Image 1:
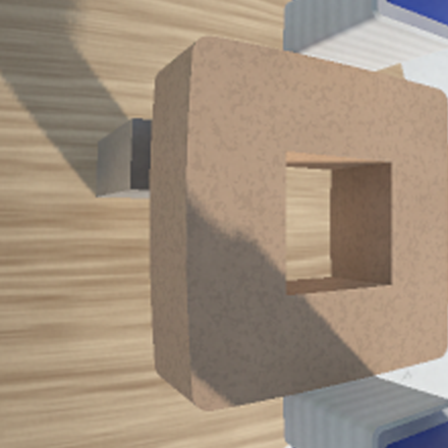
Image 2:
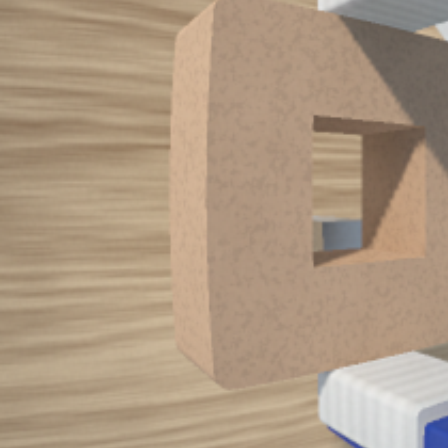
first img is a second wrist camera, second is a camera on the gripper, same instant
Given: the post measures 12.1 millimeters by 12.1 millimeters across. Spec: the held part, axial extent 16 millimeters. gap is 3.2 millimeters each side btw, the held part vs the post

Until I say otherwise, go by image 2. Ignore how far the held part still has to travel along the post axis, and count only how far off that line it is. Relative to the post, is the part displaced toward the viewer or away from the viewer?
Toward the viewer
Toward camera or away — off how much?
17.2 mm toward the camera.
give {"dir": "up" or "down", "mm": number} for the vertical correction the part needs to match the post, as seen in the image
{"dir": "down", "mm": 9.8}
